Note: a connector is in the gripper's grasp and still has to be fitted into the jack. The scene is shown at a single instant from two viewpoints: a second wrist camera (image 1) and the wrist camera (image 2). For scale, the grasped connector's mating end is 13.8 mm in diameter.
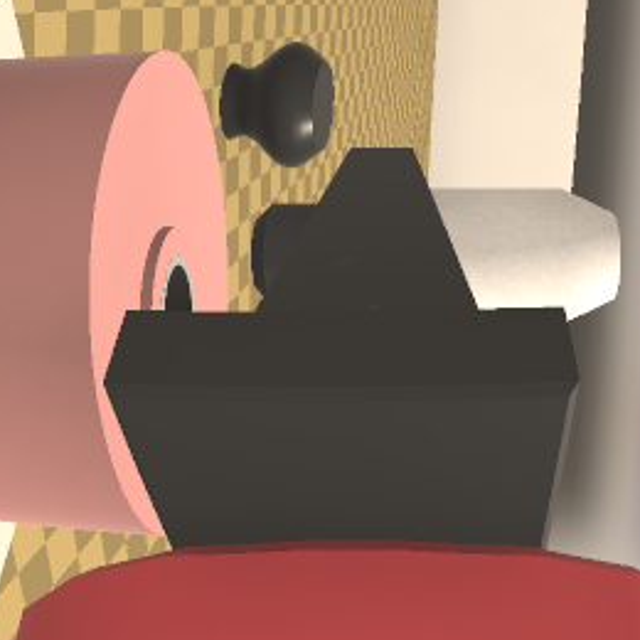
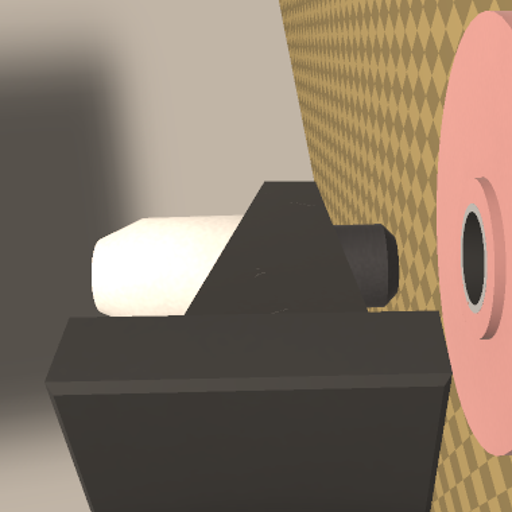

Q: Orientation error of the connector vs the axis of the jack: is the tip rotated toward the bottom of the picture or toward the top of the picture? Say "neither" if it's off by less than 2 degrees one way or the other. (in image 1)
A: neither
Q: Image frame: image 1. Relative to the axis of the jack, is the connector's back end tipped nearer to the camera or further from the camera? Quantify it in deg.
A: nearer, 1 degree
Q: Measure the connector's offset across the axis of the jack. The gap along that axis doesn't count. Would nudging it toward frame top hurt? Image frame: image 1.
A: Yes
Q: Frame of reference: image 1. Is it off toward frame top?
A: Yes
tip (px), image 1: [258, 254]
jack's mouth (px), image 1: [178, 317]
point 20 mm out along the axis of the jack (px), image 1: [323, 318]
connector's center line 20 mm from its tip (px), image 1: [405, 255]
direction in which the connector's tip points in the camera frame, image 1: [-1.00, -0.01, -0.01]
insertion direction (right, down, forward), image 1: [-1.00, 0.01, -0.03]
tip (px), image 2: [394, 264]
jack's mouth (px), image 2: [472, 258]
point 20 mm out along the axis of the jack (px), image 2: [344, 260]
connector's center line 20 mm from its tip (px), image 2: [274, 269]
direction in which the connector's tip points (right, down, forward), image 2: [1.00, -0.03, 0.07]
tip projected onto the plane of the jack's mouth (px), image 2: [460, 263]
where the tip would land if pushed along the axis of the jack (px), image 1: [179, 254]
